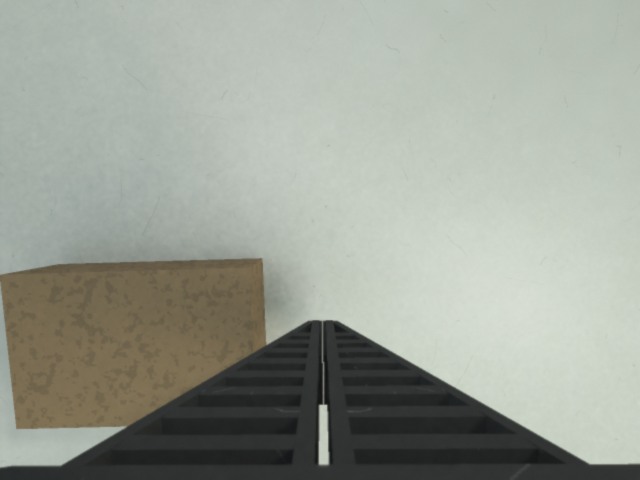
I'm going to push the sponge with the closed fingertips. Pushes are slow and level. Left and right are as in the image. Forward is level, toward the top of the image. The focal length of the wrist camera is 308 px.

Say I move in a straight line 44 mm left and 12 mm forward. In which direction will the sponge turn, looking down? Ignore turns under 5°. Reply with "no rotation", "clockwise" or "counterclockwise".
counterclockwise

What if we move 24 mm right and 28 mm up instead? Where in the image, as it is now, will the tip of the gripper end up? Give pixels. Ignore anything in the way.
(400, 374)

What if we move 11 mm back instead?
(322, 364)

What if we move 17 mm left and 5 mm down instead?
(283, 334)

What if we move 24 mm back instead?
(322, 396)

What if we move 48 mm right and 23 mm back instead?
(439, 393)
